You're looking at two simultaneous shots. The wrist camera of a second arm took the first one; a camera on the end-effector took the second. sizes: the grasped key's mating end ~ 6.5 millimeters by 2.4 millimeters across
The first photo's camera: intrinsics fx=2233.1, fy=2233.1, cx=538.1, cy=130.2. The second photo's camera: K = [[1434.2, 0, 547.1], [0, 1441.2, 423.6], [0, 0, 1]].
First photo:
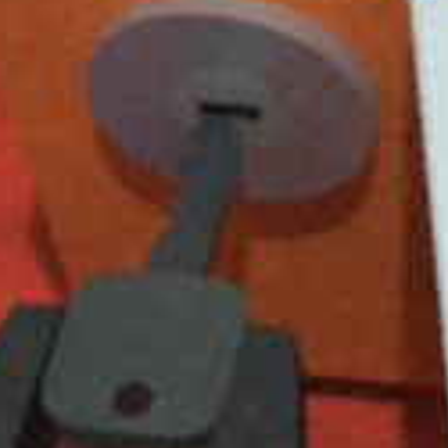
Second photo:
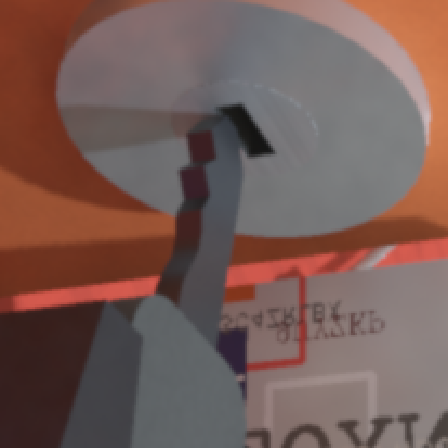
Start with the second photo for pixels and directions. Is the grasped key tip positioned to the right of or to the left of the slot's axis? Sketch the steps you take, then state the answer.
Leading end at (219, 124), slot at (245, 130)
Gap along the axis ≈ 0.2 mm
Pushed straight in, it lands at (219, 123)
Its miss has a component of 26.5 px to the left
Scale that way ≈ 12.08 px/mm
Offset = 26.5 / 12.08 = 2.2 mm
=> Left
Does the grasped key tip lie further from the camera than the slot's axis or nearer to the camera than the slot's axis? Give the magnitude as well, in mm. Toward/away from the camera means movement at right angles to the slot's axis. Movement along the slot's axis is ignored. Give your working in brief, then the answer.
The second photo: leading end at (219, 124), slot at (245, 130)
The first photo: leading end at (218, 121), slot at (229, 111)
Let g be the gap along the axis, d the offset away from the second photo's camera, and s the offset to the right in the second photo
s ≈ -2.2 mm
In the second photo it looks -0.1 mm out along the axis: 0.79 g + 0.61 d + 0.01 s = -0.1
In the first photo it looks -0.8 mm across the axis (right is positive): 0.97 d + 0.24 s = -0.8
Solving: g = 0.1 mm, d = -0.3 mm
=> 0.3 mm nearer
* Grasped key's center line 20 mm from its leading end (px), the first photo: (174, 275)
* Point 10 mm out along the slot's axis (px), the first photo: (208, 186)
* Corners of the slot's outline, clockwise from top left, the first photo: (196, 100), (259, 105), (262, 122), (200, 117)
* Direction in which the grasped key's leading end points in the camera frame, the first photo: [0.14, -0.78, 0.61]
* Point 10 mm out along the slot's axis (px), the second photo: (229, 227)
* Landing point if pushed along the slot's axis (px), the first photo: (219, 120)
